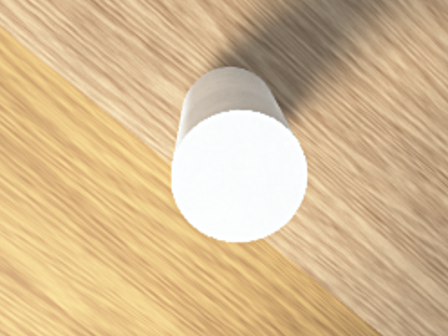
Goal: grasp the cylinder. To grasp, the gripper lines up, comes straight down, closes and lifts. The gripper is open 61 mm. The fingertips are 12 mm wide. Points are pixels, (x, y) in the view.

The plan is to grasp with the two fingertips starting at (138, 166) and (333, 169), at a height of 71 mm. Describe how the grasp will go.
It's held firmly, and lifts cleanly.
